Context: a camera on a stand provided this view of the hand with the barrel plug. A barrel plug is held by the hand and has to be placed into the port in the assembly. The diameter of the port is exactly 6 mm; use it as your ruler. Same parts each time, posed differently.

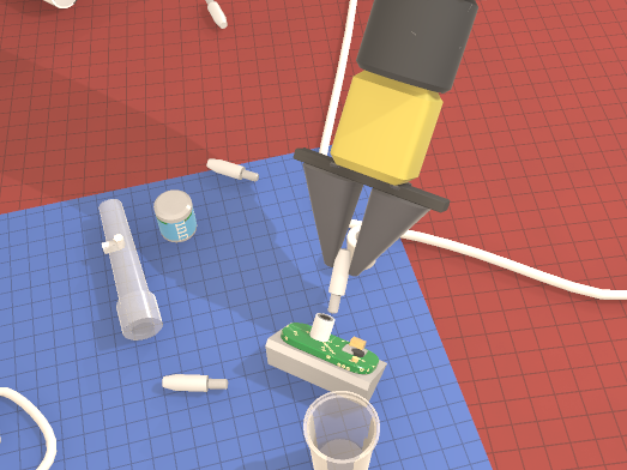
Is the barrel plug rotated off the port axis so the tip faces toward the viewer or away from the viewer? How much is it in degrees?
toward, 7°

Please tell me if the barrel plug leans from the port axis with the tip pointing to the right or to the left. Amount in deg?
right, 6°
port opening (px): (325, 317)
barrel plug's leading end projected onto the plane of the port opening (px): (330, 319)
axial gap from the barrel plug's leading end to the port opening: 4.3 mm

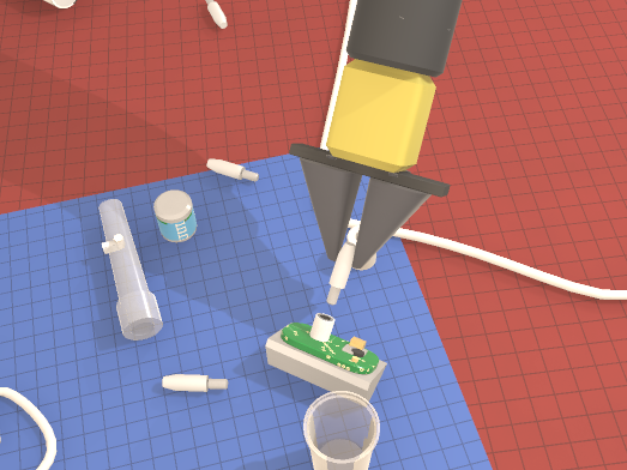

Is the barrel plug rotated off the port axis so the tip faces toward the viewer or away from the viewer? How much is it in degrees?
away, 1°

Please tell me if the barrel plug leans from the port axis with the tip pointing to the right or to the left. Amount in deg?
left, 1°
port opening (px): (325, 317)
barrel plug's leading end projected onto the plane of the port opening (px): (325, 318)
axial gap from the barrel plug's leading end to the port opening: 9.1 mm

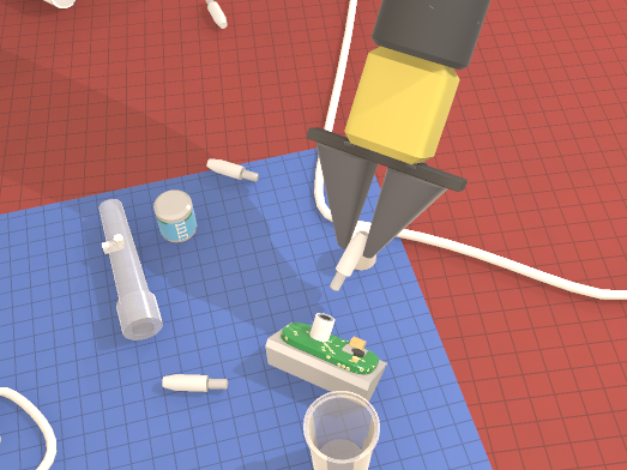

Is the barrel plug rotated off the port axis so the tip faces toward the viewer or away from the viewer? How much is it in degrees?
away, 2°

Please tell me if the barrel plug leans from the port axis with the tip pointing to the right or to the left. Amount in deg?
left, 10°
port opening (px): (325, 317)
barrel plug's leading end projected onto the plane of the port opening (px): (324, 318)
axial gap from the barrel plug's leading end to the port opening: 17.6 mm

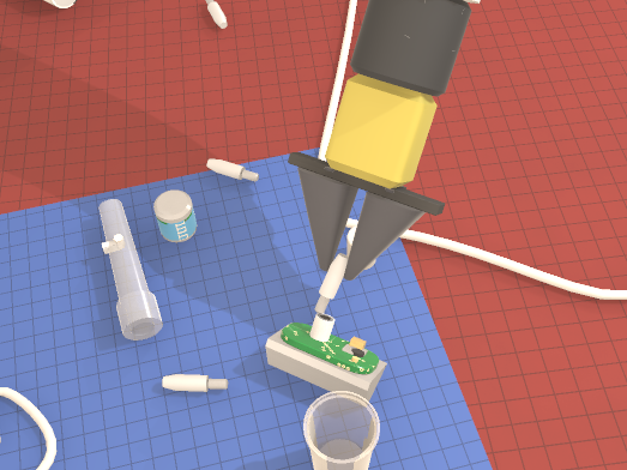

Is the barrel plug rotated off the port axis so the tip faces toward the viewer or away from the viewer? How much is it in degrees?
away, 2°

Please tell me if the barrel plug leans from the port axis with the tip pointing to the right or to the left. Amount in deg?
left, 6°
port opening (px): (325, 317)
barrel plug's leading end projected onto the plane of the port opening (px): (318, 314)
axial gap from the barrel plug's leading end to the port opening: 1.4 mm

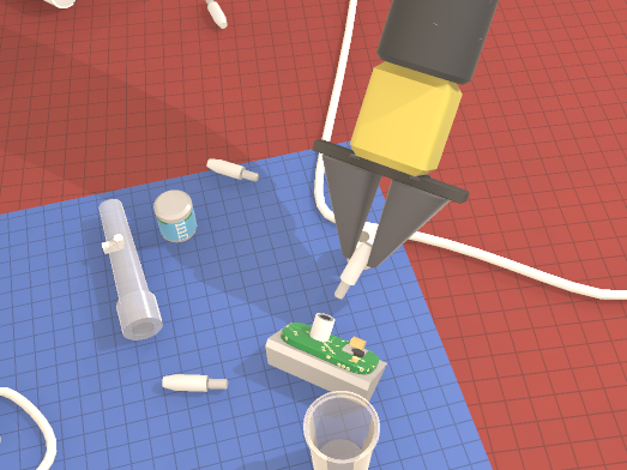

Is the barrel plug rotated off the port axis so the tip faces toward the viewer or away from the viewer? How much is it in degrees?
away, 4°

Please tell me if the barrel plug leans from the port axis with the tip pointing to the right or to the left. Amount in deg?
left, 11°
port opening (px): (325, 317)
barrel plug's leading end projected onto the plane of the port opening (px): (332, 315)
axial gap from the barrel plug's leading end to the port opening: 11.1 mm

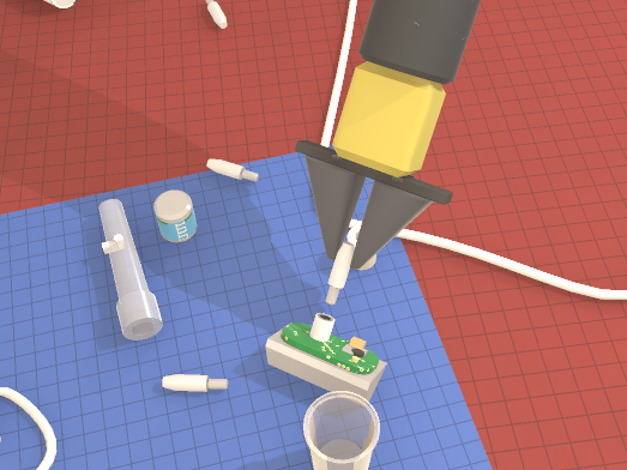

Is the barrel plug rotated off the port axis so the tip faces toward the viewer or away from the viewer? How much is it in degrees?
0°

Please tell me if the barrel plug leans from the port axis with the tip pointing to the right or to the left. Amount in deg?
0°
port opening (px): (325, 317)
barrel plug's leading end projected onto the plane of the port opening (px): (325, 317)
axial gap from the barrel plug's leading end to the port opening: 8.5 mm

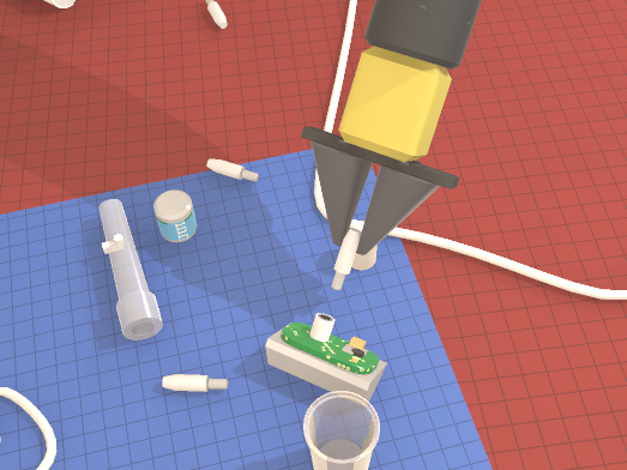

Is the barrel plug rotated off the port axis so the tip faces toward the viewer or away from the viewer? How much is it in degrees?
away, 3°

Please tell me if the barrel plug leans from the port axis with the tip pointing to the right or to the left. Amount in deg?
left, 1°
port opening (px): (325, 317)
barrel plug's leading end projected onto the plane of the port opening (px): (327, 315)
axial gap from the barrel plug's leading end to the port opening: 16.3 mm

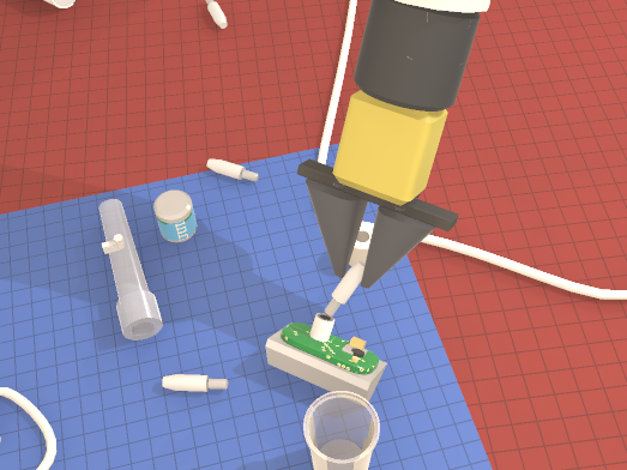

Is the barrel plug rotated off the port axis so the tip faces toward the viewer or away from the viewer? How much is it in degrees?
away, 5°

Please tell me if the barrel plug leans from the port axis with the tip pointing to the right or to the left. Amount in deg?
left, 16°
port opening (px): (325, 317)
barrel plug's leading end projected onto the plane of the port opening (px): (327, 316)
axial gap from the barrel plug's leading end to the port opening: 1.3 mm
